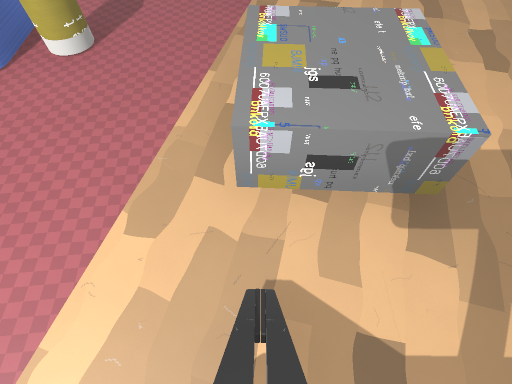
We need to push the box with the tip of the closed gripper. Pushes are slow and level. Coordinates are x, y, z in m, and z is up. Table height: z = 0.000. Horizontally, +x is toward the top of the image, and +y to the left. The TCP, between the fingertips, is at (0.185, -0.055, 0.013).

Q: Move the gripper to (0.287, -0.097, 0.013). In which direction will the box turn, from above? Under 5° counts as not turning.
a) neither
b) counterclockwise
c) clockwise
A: a
